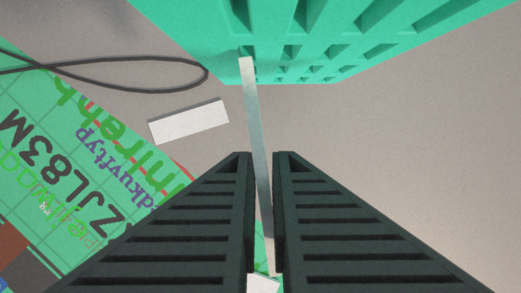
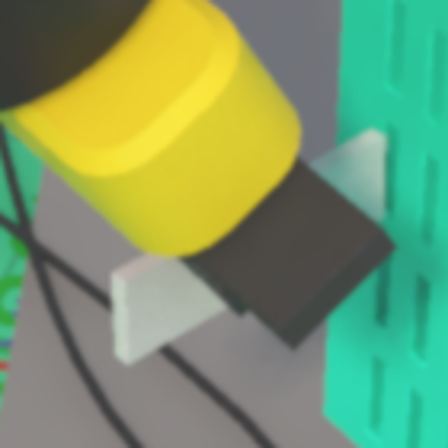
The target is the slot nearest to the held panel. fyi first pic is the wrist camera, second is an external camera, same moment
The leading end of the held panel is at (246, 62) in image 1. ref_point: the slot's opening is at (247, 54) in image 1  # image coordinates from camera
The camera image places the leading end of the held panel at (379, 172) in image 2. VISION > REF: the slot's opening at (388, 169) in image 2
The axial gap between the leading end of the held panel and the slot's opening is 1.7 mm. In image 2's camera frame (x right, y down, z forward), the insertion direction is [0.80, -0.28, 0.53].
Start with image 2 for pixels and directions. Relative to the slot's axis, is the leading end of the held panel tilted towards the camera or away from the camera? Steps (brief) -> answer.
If it were straight, the held panel would be seen about 60° from end-on
It's seen about 56° from end-on
Its rear end leans 60 - 56 = 4° towards the camera, so its leading end points away from the camera
=> away

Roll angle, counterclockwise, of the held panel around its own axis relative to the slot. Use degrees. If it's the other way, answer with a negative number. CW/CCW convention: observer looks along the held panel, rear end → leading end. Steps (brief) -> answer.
Across its leading end, its midline runs from (372, 168) to (385, 176)
Matched to the slot, that would run from (372, 168) to (385, 176)
So it's rolled about 0°
=> 0

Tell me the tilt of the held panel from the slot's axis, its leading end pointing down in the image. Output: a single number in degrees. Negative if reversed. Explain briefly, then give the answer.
Leading end at (379, 172)
50 mm back along its center line: (131, 312)
If it were straight, that would be at (107, 279)
The difference has a component of 39.6 px down in the image
At about 6.81 px/mm, that's 39.6 / 6.81 = 5.8 mm
Its rear end leans asin(5.8 / 50) = 7° that way, so its leading end points up in the image
=> -7
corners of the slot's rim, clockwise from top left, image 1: (236, 45), (252, 45), (255, 61), (242, 61)
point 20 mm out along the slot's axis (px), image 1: (248, 136)
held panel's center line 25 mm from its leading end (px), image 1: (260, 161)
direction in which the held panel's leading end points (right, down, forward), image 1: [-0.13, -0.98, -0.15]
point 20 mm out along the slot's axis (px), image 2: (283, 210)
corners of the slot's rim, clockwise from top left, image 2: (384, 121), (397, 131), (392, 216), (379, 205)
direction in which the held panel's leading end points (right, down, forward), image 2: [0.72, -0.37, 0.58]
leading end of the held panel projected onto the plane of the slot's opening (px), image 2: (387, 169)
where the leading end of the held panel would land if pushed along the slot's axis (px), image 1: (246, 54)

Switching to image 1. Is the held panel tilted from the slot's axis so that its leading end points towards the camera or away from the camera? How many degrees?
2° towards
